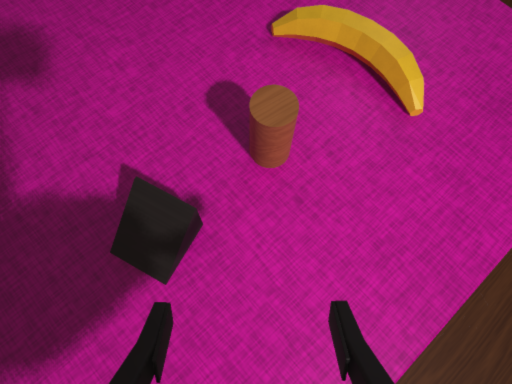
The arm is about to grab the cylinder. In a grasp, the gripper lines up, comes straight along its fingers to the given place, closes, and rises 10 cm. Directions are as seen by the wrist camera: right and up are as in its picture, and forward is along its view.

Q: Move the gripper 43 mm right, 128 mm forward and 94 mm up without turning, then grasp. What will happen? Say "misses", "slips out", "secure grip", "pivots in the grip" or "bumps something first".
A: bumps something first

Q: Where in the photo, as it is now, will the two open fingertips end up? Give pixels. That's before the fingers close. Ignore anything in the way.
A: [269, 129] and [352, 129]
